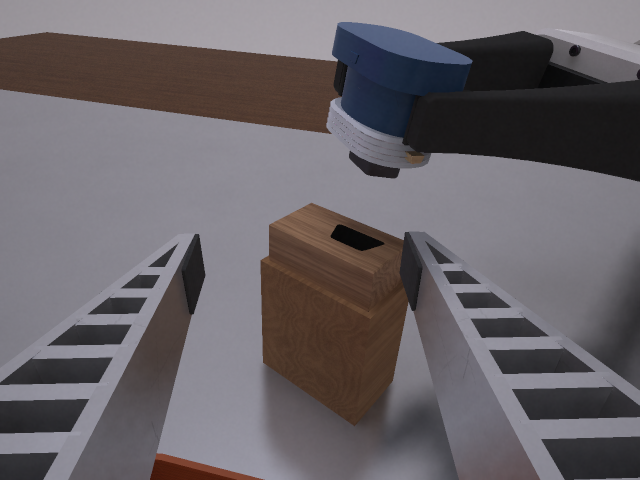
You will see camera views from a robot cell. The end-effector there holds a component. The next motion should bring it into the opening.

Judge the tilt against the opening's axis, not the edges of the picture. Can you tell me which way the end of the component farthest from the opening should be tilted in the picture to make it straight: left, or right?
Left

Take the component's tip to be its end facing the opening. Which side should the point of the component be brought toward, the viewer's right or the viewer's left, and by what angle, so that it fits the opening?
The viewer's right, 7°

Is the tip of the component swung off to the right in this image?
No.

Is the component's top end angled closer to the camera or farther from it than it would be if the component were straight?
It's angled closer to the camera.

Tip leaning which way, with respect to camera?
Away from the camera.

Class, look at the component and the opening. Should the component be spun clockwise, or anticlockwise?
anticlockwise

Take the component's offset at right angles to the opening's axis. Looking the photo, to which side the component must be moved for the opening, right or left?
Left

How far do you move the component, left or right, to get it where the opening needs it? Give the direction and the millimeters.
3.1 mm left

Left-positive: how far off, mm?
-3.1 mm

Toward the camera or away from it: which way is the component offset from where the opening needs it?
Away
